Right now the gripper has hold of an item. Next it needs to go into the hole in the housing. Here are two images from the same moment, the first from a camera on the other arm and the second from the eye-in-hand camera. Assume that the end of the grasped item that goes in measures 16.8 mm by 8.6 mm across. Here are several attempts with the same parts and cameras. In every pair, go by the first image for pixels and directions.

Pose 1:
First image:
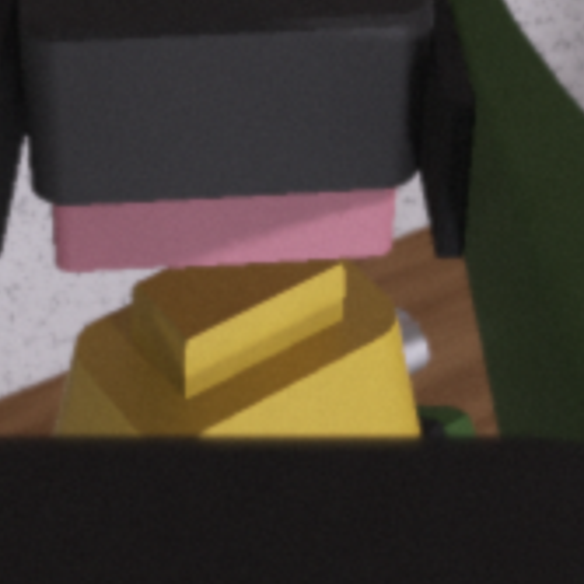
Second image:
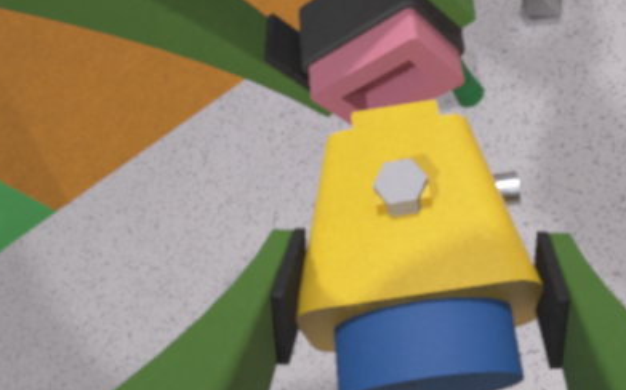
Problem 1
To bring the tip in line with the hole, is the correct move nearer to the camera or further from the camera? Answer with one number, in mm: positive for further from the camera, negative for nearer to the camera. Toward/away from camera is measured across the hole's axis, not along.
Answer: +1.1
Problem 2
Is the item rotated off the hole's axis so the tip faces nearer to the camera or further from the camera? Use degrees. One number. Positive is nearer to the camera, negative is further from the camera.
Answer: 0
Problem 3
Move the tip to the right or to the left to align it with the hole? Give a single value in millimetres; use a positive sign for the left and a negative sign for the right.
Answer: +2.1
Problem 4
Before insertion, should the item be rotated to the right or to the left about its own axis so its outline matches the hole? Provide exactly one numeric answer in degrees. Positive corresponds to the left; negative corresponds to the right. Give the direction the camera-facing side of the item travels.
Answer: +29
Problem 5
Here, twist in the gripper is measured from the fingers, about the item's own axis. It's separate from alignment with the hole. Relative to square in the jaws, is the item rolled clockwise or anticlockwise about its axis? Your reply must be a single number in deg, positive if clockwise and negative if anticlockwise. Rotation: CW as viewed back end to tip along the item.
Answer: -6
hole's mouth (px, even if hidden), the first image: (215, 186)
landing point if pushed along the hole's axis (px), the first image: (240, 195)

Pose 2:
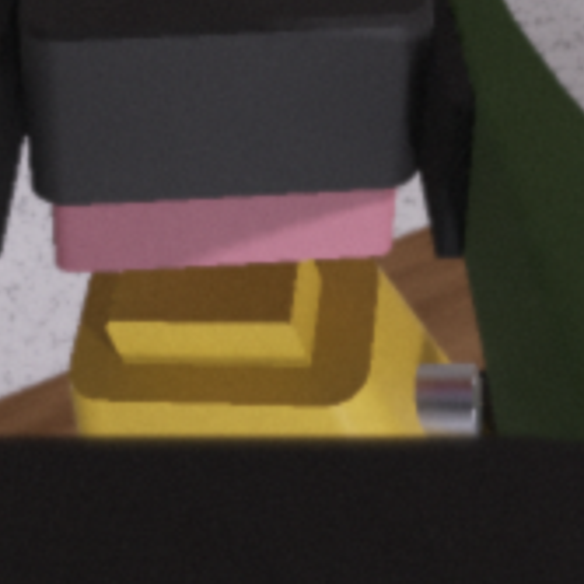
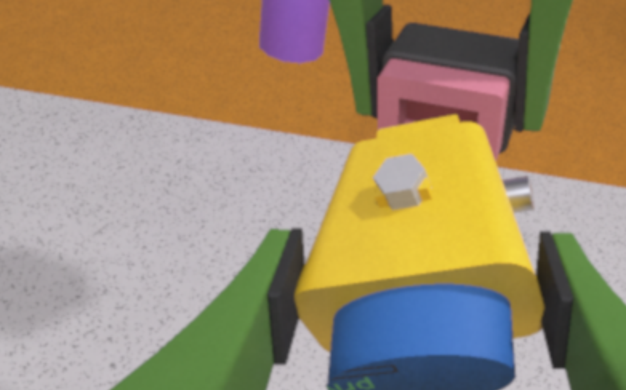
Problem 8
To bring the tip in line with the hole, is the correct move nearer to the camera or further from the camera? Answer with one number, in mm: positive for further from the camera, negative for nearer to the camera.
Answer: +2.3
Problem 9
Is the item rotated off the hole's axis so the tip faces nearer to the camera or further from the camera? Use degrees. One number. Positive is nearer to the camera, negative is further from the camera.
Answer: +13
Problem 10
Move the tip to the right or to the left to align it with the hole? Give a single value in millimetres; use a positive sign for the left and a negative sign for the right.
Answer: -0.8
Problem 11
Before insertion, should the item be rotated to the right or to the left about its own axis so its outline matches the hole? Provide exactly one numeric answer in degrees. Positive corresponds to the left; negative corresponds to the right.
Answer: -16
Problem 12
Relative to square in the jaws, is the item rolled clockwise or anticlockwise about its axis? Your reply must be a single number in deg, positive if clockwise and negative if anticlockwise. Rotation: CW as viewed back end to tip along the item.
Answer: -16
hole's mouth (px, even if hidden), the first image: (215, 186)
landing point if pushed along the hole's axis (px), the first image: (206, 204)

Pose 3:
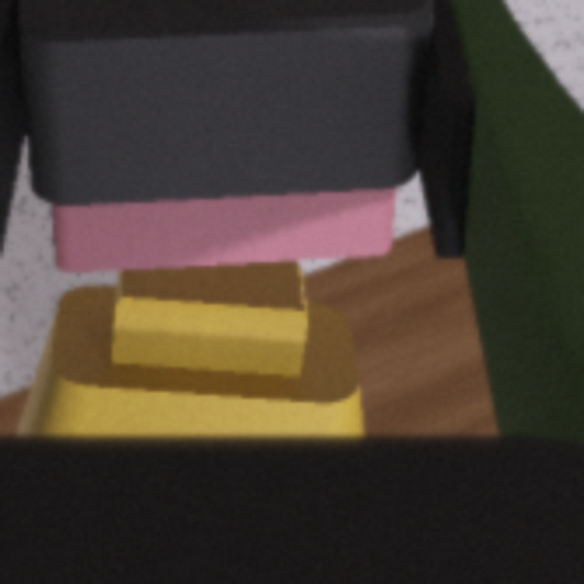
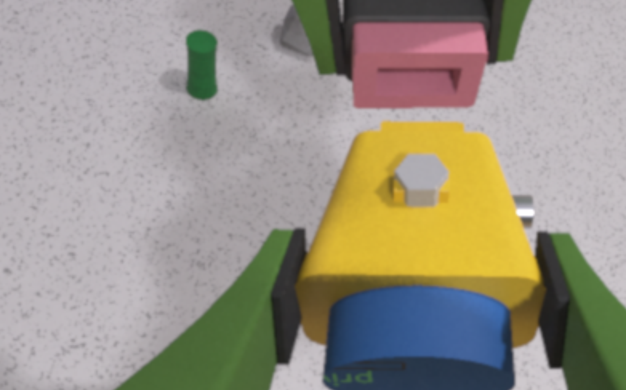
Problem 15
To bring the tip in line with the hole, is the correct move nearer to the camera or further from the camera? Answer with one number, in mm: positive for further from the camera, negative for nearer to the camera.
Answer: -1.8
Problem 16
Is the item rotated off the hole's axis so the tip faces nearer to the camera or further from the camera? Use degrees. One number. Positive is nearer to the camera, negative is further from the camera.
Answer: -12
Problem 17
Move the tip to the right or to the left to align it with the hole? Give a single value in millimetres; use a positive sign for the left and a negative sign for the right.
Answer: -0.2
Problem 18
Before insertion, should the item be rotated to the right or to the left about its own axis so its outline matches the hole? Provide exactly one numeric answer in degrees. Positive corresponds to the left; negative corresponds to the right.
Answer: -5
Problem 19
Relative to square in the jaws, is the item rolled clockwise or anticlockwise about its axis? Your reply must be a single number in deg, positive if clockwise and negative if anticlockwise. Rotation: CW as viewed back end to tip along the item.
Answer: 0
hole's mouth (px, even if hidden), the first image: (215, 186)
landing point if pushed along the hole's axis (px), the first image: (213, 172)

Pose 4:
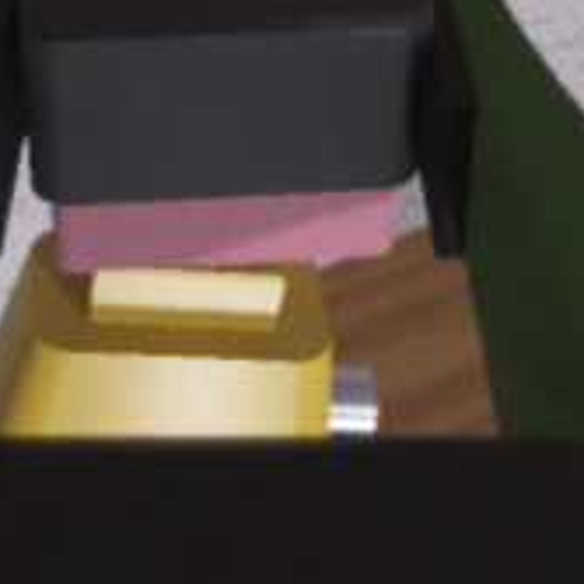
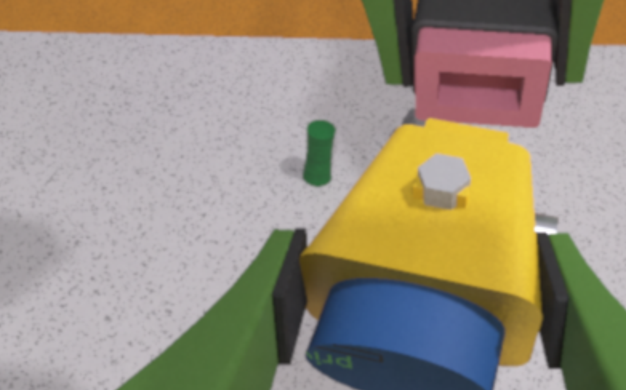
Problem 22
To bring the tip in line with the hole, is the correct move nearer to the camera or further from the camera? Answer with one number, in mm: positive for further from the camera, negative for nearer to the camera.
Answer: -4.3
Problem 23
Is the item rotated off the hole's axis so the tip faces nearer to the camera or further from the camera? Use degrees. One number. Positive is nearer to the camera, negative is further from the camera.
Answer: -1
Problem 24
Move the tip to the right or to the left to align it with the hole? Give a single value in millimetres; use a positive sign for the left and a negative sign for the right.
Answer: -2.3
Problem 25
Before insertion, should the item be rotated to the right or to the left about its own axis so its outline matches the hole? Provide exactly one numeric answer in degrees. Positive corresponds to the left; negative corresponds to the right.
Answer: 0
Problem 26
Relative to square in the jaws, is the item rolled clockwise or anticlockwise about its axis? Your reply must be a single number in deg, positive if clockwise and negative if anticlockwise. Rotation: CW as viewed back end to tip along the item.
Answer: 0
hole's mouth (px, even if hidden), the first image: (215, 186)
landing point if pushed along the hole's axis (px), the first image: (188, 154)
